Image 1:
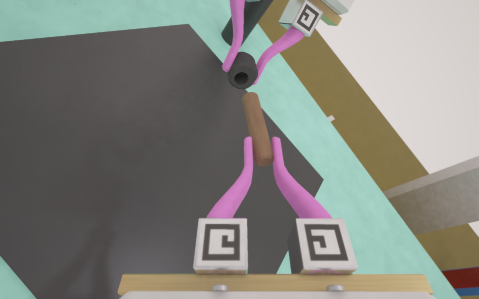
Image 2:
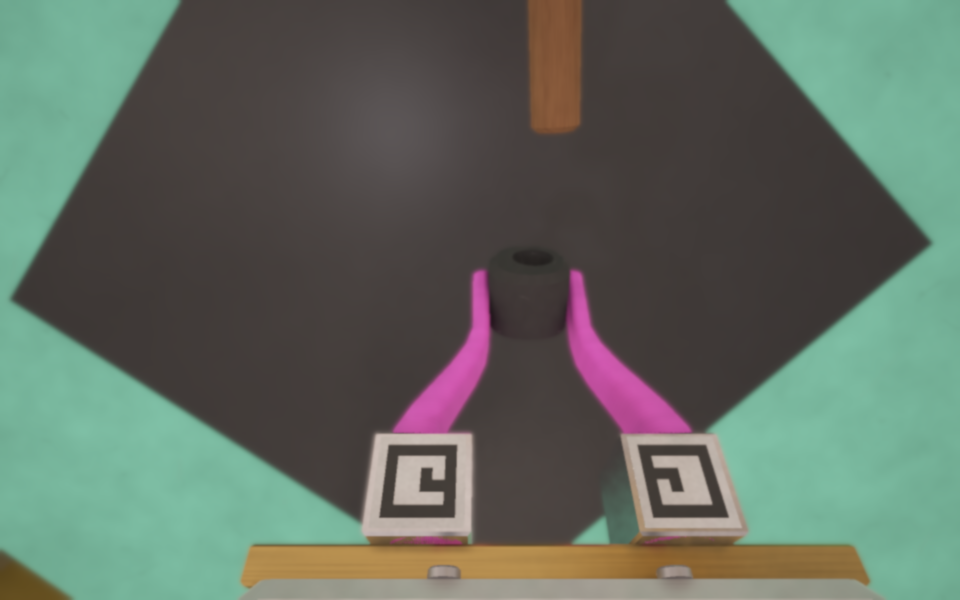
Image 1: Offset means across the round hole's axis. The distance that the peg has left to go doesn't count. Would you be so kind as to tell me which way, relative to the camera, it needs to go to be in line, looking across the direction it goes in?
Away from the camera

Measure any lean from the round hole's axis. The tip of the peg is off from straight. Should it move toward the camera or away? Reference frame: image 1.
away

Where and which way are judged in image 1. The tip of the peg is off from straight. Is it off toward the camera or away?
toward

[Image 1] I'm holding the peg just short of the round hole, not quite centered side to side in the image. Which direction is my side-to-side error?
Rightward.

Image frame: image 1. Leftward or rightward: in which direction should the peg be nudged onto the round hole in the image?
Leftward

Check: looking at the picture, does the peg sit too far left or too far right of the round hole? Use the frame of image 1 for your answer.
Too far right
